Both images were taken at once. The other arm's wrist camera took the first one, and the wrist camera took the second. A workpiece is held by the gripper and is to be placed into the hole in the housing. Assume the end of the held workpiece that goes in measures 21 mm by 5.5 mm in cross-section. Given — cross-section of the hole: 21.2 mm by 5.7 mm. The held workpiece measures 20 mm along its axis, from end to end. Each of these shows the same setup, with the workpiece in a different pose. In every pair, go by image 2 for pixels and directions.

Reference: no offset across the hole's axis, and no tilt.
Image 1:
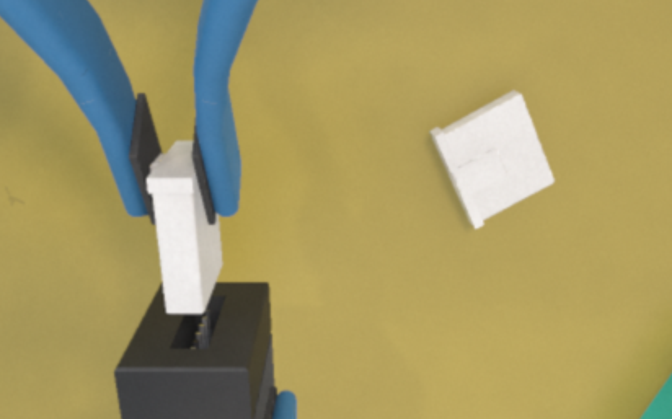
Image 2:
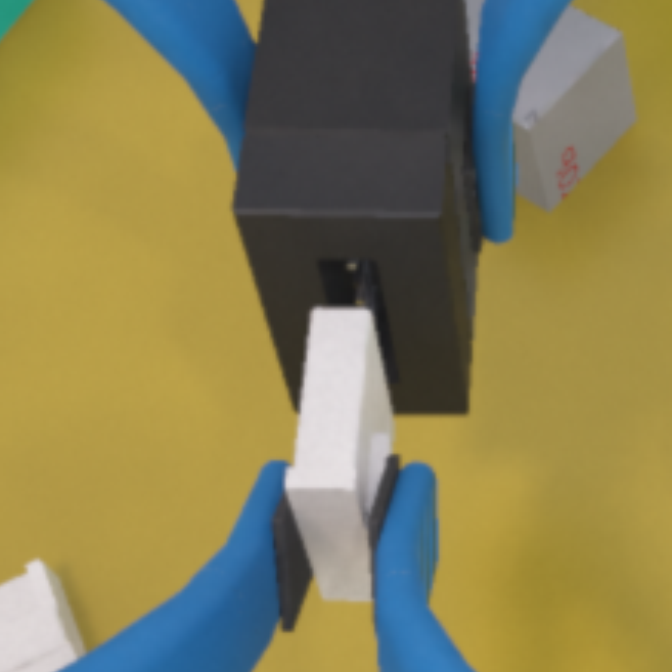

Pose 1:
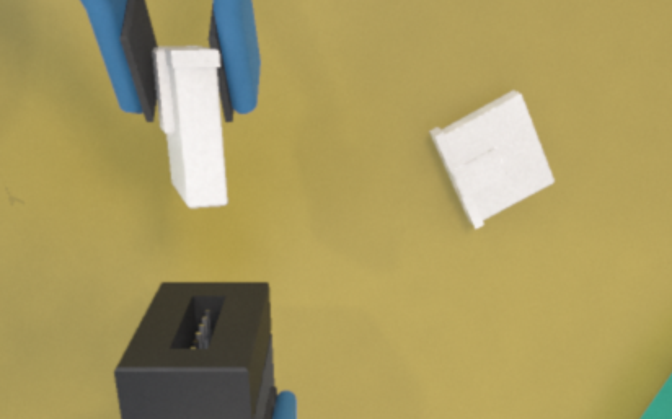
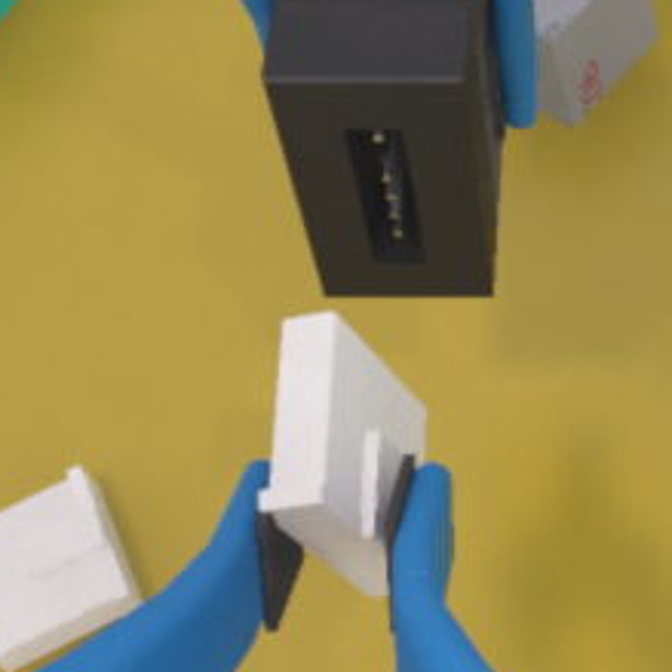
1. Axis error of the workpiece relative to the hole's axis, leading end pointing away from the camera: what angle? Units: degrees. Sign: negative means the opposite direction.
-5
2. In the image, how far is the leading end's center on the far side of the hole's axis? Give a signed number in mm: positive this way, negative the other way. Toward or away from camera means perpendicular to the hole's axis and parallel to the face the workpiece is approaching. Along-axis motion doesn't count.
1
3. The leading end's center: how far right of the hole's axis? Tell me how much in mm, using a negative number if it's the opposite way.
-1
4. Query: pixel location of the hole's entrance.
(387, 199)
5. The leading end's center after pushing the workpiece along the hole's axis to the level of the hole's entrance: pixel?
(374, 205)
